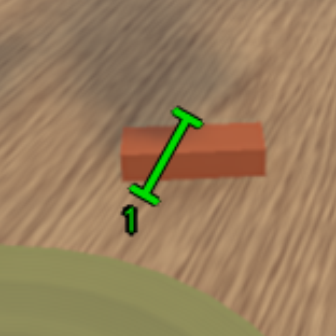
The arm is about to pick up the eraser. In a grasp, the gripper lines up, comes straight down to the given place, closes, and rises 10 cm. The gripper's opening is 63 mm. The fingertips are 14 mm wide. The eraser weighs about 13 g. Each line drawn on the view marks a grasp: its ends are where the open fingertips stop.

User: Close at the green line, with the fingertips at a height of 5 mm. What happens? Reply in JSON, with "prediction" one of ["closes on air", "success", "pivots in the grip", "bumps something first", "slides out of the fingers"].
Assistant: {"prediction": "success"}
